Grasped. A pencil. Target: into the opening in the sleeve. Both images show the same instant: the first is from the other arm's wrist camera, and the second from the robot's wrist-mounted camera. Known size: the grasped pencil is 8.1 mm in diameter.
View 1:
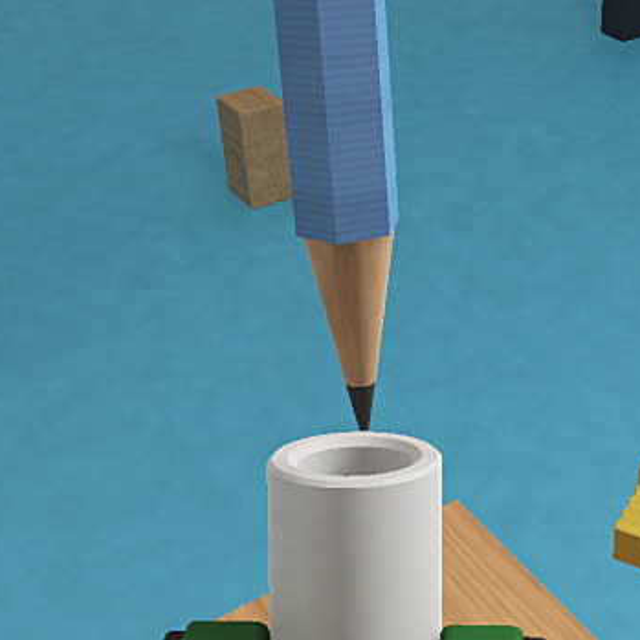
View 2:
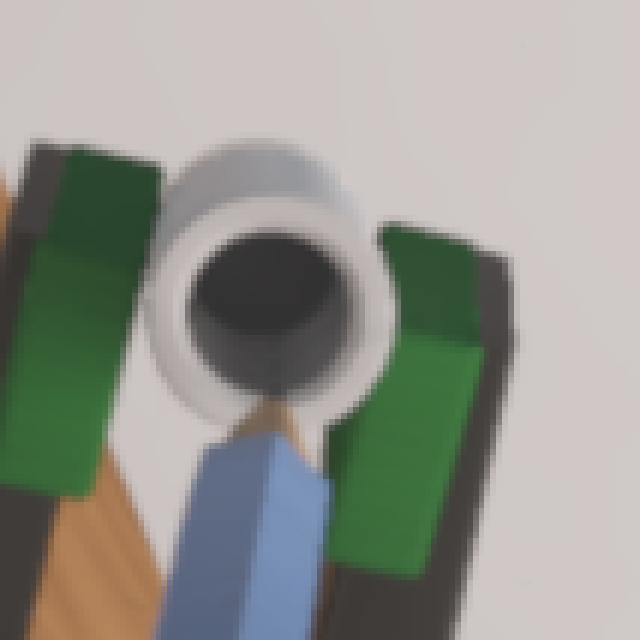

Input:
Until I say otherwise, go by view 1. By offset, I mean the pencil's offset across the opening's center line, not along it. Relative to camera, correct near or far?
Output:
Far
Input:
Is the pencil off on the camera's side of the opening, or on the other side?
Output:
the camera's side
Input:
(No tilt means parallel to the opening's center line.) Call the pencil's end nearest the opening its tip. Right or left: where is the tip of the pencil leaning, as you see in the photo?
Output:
right
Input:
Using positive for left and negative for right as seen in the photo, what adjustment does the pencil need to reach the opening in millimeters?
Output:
+0.7 mm
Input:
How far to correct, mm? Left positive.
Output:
0.7 mm
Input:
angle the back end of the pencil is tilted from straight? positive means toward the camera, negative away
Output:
+12°
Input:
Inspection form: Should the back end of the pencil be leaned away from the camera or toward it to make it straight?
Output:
The back end should be leaned 12° away from the camera.
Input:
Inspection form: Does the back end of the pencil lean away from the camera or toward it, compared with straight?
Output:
The back end leans 12° toward the camera.
